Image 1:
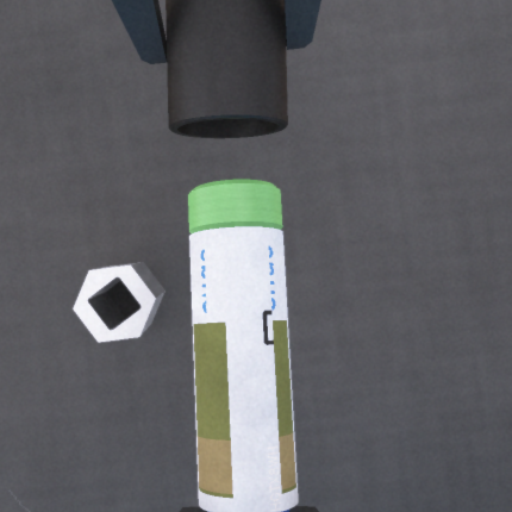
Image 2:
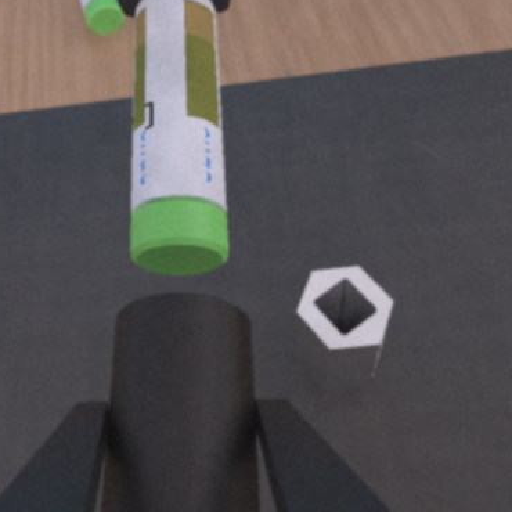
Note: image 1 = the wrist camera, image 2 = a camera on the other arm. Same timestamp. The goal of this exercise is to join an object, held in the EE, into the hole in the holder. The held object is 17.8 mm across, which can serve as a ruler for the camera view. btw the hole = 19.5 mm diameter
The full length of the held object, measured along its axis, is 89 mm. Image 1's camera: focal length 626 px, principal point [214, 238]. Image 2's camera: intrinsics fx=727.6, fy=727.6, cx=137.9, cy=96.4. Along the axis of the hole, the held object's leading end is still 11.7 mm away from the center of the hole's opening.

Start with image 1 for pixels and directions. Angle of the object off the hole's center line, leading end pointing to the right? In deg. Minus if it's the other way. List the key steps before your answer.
Leading end at [233, 189]
50 mm back along its center line: [246, 459]
If it were straight, that would be at [240, 449]
The difference has a component of 5.7 px to the right
At about 5.37 px/mm, that's 5.7 / 5.37 = 1.1 mm
Its back end leans asin(1.1 / 50) = 1° that way, so its leading end points to the left
Answer: -1
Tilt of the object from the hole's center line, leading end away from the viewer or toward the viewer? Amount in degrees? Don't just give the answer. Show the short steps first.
Leading end at [233, 189]
50 mm back along its center line: [246, 459]
If it were straight, that would be at [240, 449]
The difference has a component of 13.4 px toward the viewer
At about 1.83 px/mm, that's 13.4 / 1.83 = 7.3 mm
Its back end leans asin(7.3 / 50) = 8° that way, so its leading end points away from the viewer
Answer: Away, 8°
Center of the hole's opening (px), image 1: [228, 128]
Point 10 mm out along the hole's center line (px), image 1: [229, 180]
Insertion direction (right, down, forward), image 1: [-0.02, -1.00, 0.01]
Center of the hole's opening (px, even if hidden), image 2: [183, 322]
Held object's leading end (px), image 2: [179, 260]
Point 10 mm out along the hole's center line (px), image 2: [183, 268]
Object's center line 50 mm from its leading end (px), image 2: [175, 40]
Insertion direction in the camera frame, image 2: [-0.05, 0.75, -0.65]
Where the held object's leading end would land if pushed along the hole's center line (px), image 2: [178, 322]
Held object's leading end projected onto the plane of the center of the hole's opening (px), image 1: [232, 128]
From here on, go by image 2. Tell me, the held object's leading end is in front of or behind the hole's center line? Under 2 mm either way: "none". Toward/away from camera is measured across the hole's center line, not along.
none
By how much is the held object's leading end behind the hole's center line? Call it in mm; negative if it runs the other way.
0.1
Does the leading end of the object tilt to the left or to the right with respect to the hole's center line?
Right
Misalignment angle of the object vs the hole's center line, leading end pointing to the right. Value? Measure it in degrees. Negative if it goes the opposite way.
2
